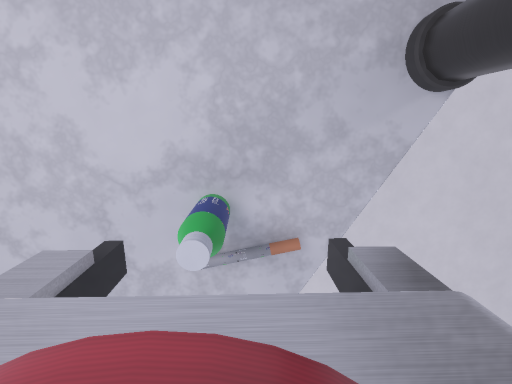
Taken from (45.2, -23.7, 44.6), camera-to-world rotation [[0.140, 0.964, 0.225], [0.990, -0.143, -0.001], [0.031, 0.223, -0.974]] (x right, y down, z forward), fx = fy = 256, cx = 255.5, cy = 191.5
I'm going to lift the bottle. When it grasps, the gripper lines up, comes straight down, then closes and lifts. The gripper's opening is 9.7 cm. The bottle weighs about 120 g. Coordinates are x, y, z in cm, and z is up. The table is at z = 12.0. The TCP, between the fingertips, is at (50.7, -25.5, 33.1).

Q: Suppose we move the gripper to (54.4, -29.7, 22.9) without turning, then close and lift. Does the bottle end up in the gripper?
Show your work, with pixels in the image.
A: Open fingertips: (143, 246) and (251, 245)
Their height above the table: 10.9 cm
Way in: clear.
The fingers overlap it by 1.9 cm from their tips.
Width at the pads: 2.7 cm
Once gripped, the pads press on it head-on.
Weight: about 120 g
Center of mass: (206, 225), 0.0 cm horizontally from the middle of where it's gripped
The pads can hold that.
Answer: Yes.

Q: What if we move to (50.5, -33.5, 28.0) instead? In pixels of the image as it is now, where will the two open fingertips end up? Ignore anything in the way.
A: (43, 233) and (188, 232)

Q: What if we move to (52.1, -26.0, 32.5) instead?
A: (129, 275) and (317, 272)
